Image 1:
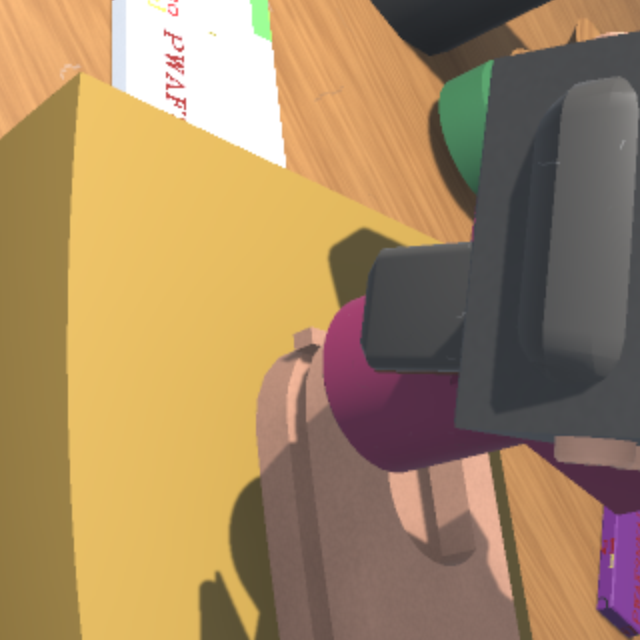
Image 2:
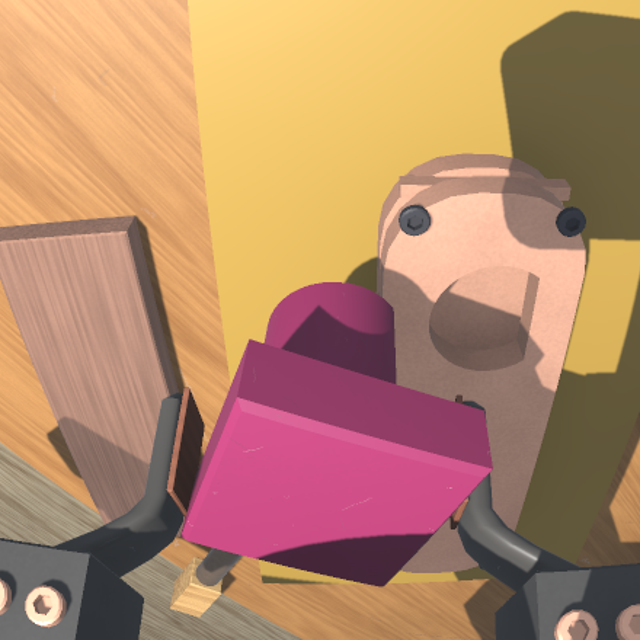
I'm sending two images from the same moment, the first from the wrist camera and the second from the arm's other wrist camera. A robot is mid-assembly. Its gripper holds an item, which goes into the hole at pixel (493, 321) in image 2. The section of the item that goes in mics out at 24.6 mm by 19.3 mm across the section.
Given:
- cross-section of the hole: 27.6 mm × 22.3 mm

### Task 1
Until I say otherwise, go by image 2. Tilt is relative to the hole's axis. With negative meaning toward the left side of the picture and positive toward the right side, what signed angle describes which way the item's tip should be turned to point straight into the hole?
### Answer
-3°
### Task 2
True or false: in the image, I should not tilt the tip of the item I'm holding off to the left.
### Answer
False
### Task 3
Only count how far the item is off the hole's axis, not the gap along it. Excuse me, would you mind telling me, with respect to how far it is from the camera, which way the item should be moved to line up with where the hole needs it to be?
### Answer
Farther from the camera
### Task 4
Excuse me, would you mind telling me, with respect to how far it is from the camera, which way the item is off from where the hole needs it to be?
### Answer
Too near the camera
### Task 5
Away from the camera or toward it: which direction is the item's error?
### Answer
Toward the camera.
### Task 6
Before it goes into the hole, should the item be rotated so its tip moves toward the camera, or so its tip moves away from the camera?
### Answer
It should be rotated so its tip moves away from the camera.
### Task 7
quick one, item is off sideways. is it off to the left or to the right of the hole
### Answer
to the left
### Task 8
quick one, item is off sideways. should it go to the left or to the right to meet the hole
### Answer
to the right
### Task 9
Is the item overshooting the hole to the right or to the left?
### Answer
left
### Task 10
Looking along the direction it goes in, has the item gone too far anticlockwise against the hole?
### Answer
No
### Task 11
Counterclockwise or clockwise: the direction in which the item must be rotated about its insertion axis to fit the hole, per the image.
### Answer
counterclockwise
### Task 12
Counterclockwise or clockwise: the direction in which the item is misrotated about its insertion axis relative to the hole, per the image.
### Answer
clockwise
